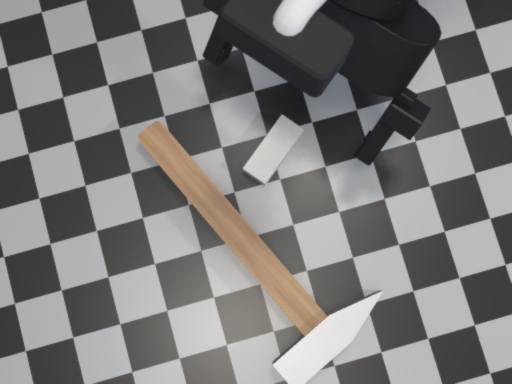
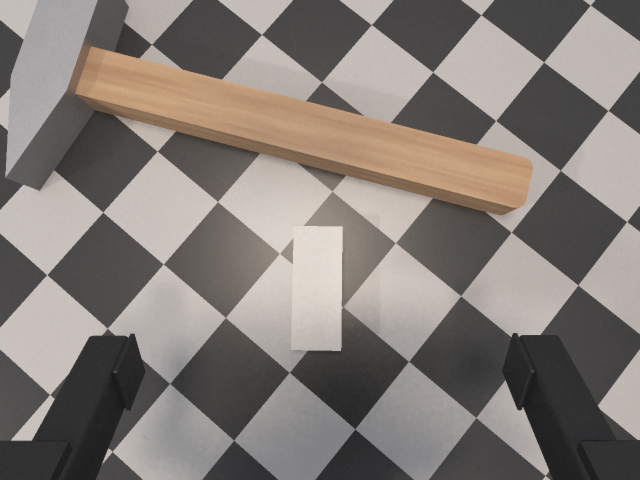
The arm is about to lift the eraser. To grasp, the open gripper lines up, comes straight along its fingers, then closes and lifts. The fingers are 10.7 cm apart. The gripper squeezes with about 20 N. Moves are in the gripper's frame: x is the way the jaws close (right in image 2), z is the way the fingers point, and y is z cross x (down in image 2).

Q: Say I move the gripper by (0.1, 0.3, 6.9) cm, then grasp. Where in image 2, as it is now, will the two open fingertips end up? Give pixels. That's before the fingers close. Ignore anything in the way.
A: (195, 235) and (454, 234)

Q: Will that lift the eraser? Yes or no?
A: Yes

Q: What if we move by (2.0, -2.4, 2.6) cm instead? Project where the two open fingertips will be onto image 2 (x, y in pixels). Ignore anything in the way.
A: (216, 234) and (562, 233)

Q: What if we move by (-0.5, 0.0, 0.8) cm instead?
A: (132, 332) and (481, 332)

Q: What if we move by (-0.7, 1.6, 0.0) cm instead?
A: (128, 389) and (473, 389)

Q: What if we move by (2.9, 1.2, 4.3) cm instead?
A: (258, 292) and (541, 291)

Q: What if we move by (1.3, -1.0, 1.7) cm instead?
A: (192, 289) and (538, 288)

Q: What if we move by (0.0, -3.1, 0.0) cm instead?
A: (116, 267) and (531, 266)
